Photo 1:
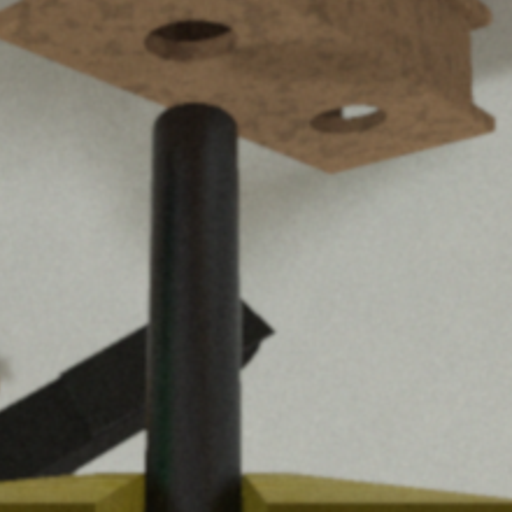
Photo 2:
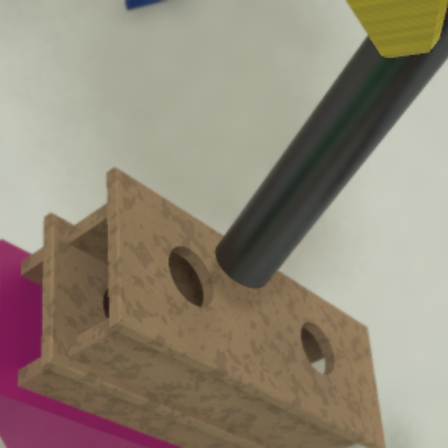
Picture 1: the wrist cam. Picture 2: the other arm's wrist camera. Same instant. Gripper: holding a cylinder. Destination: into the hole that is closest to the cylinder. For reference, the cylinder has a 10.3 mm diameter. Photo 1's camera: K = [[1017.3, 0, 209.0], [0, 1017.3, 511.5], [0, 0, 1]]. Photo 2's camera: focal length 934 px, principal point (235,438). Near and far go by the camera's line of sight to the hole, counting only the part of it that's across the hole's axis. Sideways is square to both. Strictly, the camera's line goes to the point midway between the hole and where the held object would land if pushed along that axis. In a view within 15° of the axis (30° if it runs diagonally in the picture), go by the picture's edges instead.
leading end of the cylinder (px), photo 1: (195,132)
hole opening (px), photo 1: (191,41)
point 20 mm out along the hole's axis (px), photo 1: (199,216)
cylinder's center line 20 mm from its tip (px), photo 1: (194,281)
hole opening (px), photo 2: (191,276)
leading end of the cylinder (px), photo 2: (242,264)
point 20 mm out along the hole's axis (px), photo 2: (285,222)
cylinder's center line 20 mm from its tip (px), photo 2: (310,174)
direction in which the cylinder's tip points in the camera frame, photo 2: [-0.50, 0.54, 0.68]
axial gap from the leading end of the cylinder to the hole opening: 10 mm
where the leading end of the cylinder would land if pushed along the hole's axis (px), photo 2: (199,288)
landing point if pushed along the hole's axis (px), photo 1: (191,50)

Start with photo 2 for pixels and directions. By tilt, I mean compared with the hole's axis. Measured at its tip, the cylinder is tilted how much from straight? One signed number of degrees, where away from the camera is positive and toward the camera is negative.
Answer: +7°

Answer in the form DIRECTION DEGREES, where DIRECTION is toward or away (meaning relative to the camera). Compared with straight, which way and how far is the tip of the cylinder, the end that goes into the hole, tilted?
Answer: away 7

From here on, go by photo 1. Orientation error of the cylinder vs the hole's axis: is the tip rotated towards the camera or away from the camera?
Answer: away

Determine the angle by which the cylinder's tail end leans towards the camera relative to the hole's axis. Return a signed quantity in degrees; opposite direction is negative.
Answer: +20
